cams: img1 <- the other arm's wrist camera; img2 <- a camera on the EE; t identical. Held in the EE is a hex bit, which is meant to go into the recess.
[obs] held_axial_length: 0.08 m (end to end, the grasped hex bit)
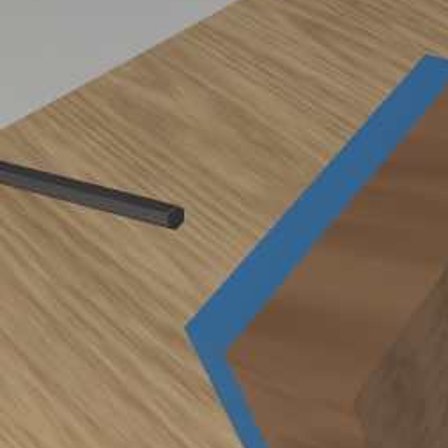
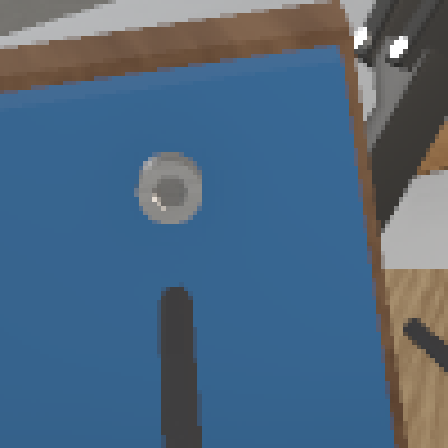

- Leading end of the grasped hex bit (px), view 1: x=176, y=217
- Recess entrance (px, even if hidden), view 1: x=312, y=245
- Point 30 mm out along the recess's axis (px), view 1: x=150, y=192
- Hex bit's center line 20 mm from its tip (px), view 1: x=83, y=193
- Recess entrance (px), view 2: x=169, y=192
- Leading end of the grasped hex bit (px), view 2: x=175, y=299
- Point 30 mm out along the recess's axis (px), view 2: x=170, y=277
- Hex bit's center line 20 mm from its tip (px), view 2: x=179, y=385
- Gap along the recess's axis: 26.5 mm
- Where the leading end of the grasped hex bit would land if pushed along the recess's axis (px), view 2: x=174, y=222
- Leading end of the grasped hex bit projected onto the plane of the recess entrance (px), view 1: x=318, y=265
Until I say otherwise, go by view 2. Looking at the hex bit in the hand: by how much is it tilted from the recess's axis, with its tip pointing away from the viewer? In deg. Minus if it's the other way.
-5
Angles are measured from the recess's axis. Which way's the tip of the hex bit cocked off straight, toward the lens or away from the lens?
Toward
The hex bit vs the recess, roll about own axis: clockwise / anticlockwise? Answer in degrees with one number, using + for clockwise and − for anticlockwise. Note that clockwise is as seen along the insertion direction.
-2
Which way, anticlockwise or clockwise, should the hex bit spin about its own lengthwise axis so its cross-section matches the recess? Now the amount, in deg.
Clockwise, 2°
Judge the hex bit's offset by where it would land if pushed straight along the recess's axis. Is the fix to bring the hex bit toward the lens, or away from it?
Toward the lens, 4.2 mm.
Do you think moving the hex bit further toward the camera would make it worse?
No
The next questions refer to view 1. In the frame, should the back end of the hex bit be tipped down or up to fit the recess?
up
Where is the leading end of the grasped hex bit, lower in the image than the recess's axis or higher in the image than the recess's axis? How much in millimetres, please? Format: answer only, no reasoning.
Lower, 2.4 mm
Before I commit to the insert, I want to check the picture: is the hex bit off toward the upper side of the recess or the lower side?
It's off toward the lower side in the picture.
